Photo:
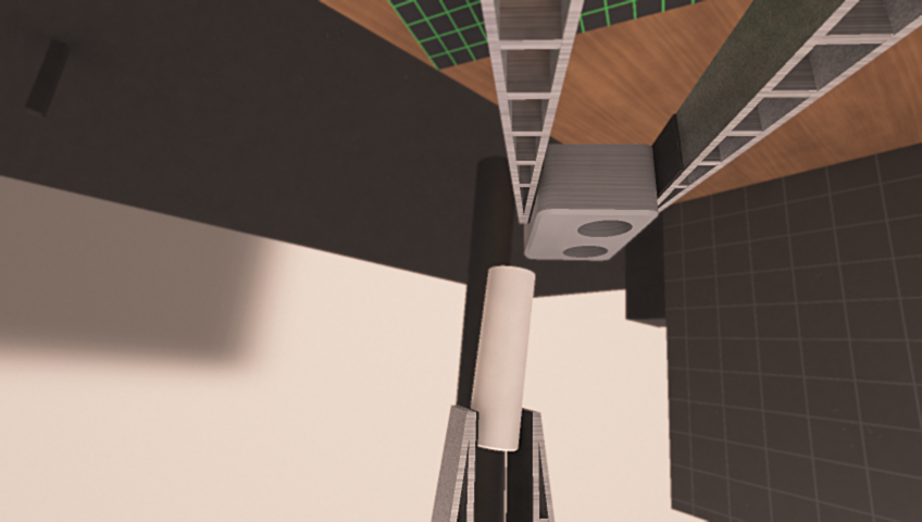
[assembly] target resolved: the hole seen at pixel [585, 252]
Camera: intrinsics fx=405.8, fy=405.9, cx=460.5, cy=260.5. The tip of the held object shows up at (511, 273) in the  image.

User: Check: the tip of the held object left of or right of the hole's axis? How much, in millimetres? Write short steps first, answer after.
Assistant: Leading end at (511, 273), hole at (585, 252)
Gap along the axis ≈ 12.4 mm
Pushed straight in, it lands at (512, 237)
Its miss has a component of 72.6 px left
Scale that way ≈ 2.87 px/mm
Offset = 72.6 / 2.87 = 25.3 mm
=> Left, 25.3 mm

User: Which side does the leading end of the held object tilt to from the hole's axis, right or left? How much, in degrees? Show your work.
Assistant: Leading end at (511, 273)
50 mm back along its center line: (493, 433)
If it were straight, that would be at (510, 435)
The difference has a component of 16.6 px left
At about 3.34 px/mm, that's 16.6 / 3.34 = 5.0 mm
Its rear end leans asin(5.0 / 50) = 6° that way, so its leading end points right
=> Right, 6°

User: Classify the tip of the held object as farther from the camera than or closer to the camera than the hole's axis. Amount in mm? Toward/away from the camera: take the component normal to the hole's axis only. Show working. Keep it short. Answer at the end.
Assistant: Leading end at (511, 273), hole at (585, 252)
Gap along the axis ≈ 12.4 mm
Pushed straight in, it lands at (512, 237)
Its miss has a component of 16.5 px closer to the camera
Scale that way ≈ 0.81 px/mm
Offset = 16.5 / 0.81 = 20.4 mm
=> Closer, 20.4 mm

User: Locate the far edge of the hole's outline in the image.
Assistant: (583, 257)

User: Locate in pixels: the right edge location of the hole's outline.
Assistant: (607, 251)

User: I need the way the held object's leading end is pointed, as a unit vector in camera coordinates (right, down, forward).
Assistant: [0.15, -0.95, 0.27]

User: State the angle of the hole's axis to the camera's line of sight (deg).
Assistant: 74°

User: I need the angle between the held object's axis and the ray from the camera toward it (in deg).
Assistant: 75°

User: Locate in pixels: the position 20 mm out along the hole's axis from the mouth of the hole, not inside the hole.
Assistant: (587, 305)
